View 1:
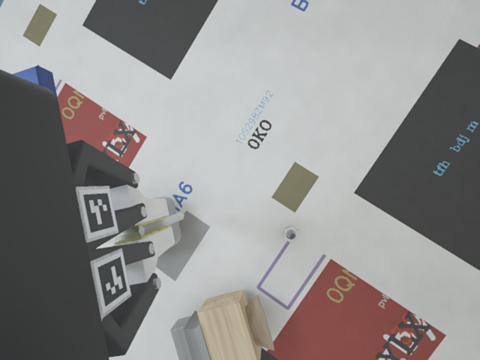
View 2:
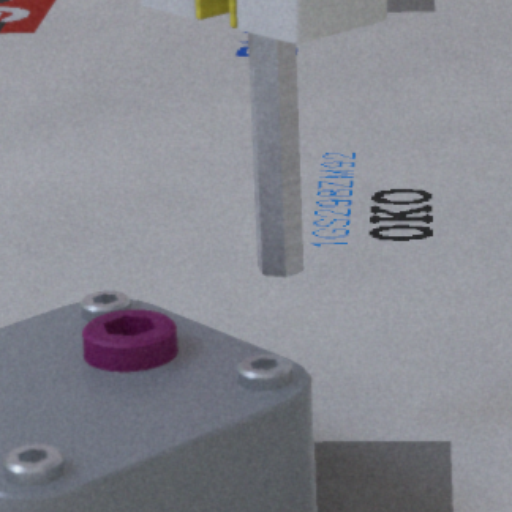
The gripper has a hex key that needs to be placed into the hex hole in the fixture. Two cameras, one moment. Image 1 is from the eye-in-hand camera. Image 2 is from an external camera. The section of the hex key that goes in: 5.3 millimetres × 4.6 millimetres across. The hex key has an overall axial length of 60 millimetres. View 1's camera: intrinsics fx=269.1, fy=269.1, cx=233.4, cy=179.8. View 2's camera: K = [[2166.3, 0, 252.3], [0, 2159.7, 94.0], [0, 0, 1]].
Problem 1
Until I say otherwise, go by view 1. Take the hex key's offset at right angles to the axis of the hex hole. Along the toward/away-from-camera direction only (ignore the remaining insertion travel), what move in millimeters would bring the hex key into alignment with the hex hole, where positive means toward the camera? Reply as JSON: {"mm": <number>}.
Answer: {"mm": -21.0}
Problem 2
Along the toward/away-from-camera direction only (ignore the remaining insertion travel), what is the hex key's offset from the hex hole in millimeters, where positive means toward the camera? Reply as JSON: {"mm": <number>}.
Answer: {"mm": 21.0}
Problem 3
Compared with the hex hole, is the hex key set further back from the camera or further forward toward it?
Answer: Further forward
